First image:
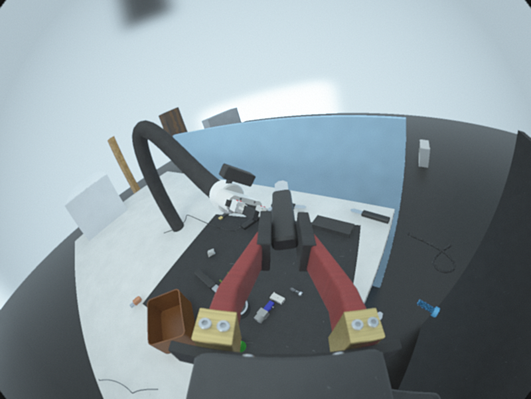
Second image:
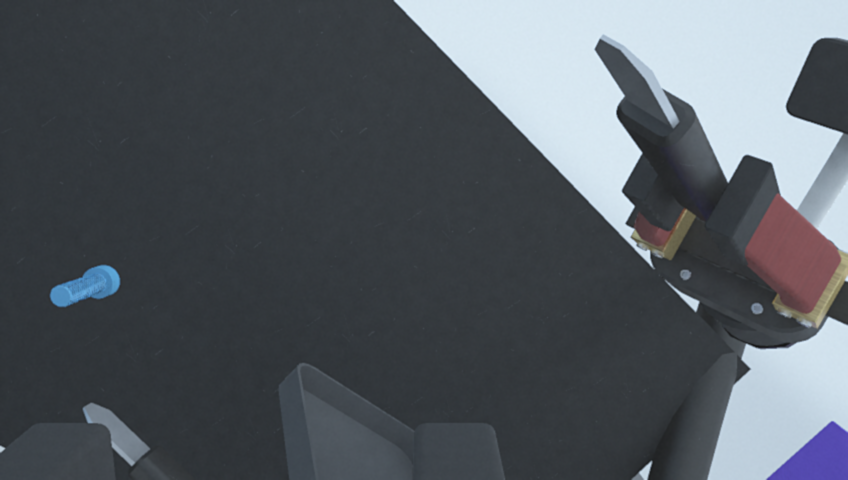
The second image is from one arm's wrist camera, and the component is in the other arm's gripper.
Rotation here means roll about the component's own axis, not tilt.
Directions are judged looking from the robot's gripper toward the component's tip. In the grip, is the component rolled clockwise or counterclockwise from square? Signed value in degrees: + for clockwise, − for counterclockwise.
-12
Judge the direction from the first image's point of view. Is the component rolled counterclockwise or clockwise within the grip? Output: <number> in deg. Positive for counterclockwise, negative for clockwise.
+12
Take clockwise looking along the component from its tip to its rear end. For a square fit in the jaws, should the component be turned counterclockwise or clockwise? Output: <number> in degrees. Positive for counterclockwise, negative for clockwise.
+12
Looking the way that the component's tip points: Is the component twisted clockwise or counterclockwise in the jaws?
counterclockwise
